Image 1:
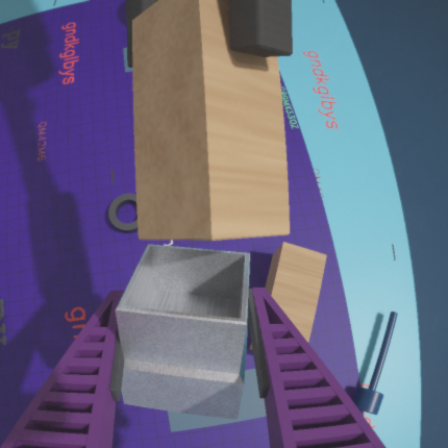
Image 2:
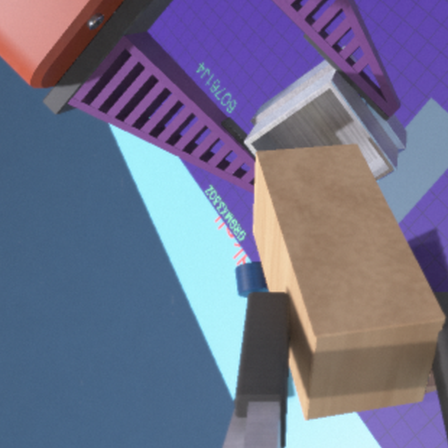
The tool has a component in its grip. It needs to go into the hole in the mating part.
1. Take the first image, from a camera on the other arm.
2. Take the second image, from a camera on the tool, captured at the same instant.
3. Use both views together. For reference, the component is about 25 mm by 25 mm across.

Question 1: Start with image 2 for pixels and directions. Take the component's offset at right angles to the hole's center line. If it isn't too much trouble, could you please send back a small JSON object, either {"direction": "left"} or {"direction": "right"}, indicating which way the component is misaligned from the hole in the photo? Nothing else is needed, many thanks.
{"direction": "left"}
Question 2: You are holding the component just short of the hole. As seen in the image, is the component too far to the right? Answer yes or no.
No
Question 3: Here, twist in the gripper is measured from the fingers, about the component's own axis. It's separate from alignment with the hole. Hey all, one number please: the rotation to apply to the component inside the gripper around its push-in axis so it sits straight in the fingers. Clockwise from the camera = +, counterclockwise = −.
-4°
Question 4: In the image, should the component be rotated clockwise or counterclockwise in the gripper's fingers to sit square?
counterclockwise
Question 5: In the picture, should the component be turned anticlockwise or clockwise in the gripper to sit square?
anticlockwise
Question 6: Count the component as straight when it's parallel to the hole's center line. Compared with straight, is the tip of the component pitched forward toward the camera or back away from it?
The tip is pitched forward toward the camera.
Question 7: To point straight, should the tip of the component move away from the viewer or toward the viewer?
away
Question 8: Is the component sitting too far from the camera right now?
Yes
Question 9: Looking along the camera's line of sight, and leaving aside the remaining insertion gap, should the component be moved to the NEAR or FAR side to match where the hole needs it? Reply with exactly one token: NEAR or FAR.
NEAR
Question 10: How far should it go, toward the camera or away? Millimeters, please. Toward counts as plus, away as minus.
+6 mm
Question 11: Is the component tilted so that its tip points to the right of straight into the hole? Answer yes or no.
no
